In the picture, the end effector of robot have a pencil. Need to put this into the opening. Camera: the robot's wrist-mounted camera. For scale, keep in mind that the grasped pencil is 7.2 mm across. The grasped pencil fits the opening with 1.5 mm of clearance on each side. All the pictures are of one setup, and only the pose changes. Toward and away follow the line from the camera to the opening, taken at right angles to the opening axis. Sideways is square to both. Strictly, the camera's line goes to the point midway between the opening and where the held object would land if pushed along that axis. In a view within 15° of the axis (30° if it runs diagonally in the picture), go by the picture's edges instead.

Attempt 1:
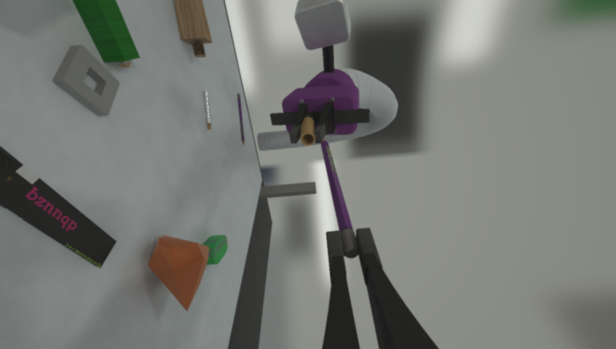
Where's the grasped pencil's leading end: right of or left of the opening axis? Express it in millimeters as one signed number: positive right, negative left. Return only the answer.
13.6
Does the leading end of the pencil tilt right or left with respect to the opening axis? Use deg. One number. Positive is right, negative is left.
-2
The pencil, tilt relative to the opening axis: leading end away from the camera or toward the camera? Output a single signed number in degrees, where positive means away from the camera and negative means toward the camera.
0

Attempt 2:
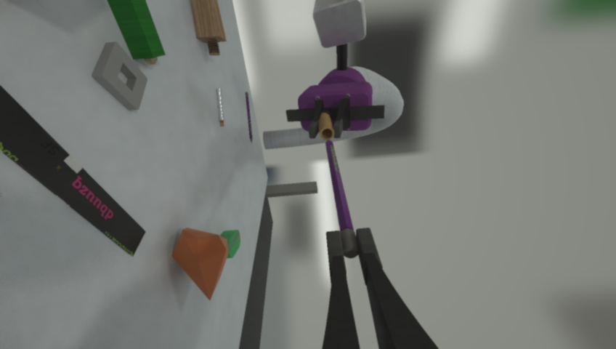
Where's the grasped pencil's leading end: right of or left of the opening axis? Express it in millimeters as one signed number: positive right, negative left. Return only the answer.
0.0
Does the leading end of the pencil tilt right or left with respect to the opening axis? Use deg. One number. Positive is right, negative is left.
0
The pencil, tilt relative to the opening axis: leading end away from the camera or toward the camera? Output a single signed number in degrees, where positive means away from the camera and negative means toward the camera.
0

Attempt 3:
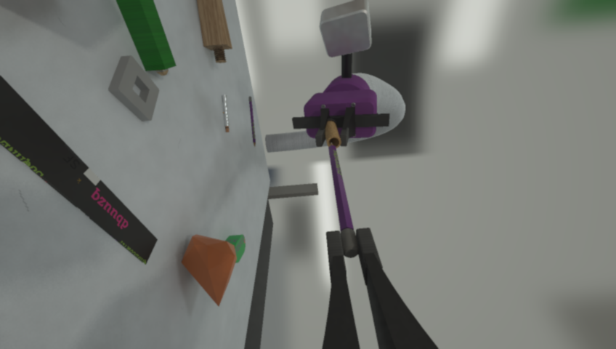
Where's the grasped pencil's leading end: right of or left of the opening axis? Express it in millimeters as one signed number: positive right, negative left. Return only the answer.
-2.6
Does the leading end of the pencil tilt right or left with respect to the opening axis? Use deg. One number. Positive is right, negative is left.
1
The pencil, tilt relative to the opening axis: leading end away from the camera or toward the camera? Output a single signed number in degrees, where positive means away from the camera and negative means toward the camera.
2

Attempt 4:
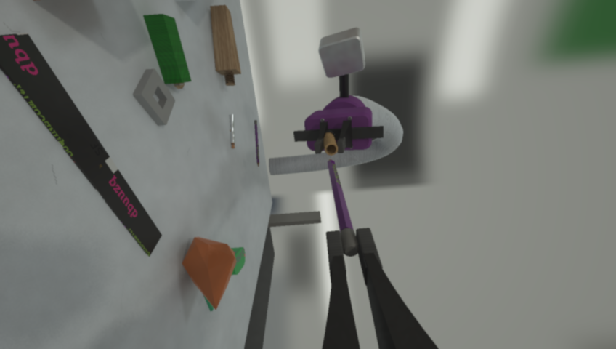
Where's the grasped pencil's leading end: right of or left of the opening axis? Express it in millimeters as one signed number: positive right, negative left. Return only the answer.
-3.5
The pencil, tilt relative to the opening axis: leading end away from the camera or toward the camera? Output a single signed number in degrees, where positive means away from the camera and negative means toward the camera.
2

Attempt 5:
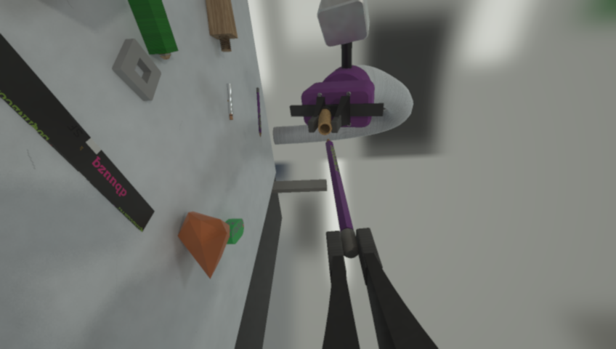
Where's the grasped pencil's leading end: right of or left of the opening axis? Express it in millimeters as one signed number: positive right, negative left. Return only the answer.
2.7
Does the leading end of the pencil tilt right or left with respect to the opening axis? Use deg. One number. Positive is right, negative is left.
-4
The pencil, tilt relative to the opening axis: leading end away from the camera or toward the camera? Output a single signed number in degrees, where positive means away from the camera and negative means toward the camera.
0

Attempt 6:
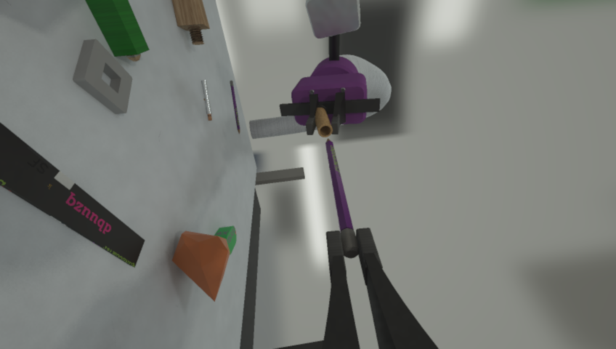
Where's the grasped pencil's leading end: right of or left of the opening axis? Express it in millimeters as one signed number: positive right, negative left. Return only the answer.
0.2
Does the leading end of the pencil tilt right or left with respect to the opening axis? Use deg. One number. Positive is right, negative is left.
3
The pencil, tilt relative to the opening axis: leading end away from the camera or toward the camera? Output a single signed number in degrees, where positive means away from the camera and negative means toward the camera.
5

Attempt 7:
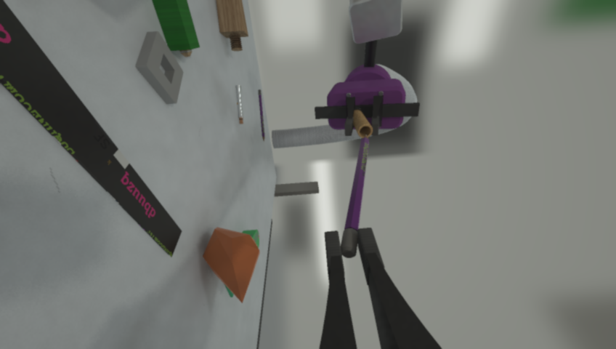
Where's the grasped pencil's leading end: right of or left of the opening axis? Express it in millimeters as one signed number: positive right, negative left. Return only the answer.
-0.9
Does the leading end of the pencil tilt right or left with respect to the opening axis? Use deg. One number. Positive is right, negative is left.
14
